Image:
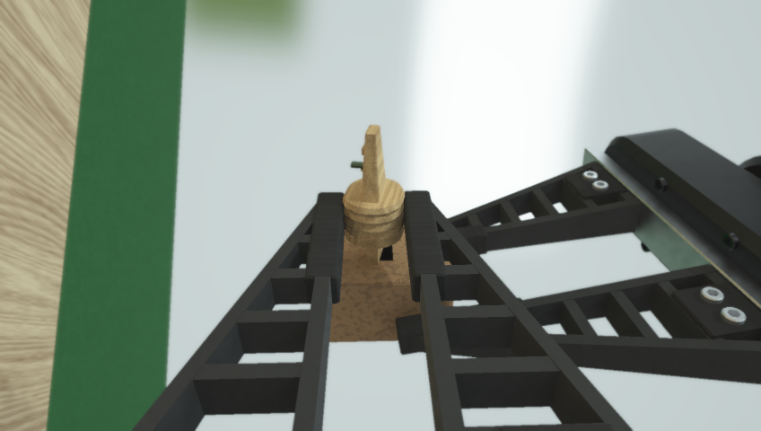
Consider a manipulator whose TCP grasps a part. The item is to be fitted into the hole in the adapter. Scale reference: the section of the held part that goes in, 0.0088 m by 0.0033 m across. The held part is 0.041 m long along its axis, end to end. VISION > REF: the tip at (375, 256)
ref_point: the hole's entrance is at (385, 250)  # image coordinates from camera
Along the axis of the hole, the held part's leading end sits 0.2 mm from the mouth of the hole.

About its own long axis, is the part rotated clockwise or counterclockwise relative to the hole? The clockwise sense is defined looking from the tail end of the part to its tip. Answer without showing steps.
Clockwise

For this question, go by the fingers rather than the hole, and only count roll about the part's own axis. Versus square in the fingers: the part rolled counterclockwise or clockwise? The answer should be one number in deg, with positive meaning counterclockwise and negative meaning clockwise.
-12

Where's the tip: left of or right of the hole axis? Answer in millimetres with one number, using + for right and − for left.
-3

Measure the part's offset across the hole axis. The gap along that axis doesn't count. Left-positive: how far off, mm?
3 mm

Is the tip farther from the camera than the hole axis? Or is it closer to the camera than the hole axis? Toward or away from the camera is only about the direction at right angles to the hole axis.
Closer

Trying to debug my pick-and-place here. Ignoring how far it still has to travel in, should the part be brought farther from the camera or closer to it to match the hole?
Farther

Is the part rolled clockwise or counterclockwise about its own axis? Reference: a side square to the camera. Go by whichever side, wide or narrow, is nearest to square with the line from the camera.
Clockwise
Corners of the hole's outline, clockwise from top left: (377, 241), (392, 241), (393, 260), (378, 260)
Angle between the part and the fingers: 90°
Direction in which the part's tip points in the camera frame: [0.01, 0.84, 0.55]
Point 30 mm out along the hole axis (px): (384, 163)
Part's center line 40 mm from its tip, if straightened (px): (372, 133)
